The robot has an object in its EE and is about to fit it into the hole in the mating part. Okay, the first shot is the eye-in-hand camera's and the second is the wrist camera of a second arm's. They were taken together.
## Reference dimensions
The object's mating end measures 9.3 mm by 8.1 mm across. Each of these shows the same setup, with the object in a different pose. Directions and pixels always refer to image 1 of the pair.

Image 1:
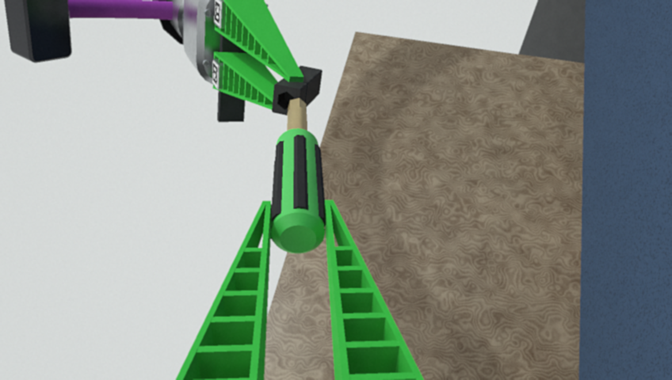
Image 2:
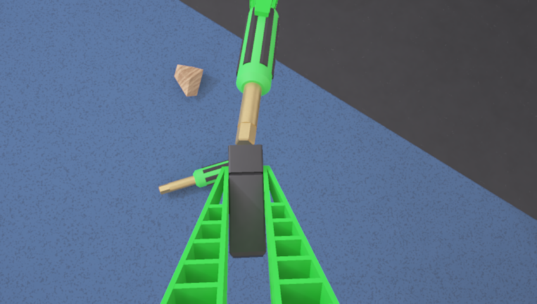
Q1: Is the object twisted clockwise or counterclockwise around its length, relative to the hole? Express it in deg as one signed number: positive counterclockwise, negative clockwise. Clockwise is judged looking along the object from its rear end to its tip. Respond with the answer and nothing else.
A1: -8.9

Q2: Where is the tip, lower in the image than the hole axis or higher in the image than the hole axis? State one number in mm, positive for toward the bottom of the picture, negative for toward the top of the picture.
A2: +0.8

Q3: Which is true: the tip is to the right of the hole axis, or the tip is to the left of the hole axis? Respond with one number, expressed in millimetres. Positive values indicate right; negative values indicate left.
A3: +7.3
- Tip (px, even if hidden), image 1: (297, 105)
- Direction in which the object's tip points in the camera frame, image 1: [-0.06, -0.58, 0.81]
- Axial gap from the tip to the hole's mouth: 5.0 mm

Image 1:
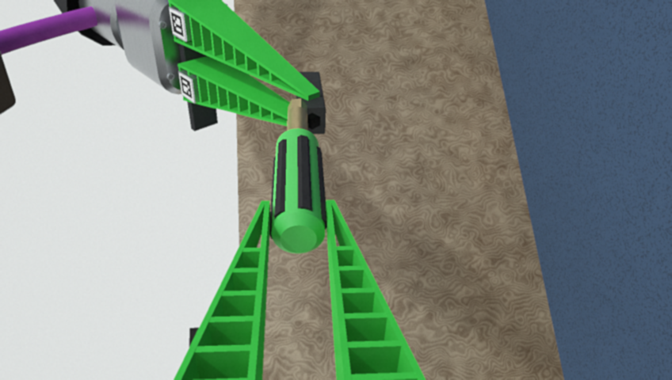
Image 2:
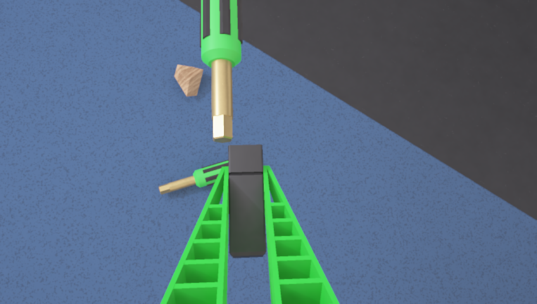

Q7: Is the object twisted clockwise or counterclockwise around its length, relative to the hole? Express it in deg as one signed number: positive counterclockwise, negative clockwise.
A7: -22.7

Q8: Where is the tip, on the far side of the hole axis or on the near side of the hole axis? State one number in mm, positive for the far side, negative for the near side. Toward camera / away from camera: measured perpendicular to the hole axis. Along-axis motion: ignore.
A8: -10.3

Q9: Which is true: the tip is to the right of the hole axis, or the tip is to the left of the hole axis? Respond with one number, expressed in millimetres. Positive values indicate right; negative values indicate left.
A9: -6.5
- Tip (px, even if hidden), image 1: (297, 105)
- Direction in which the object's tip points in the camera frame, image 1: [-0.06, -0.58, 0.81]
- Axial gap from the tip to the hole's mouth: 2.1 mm
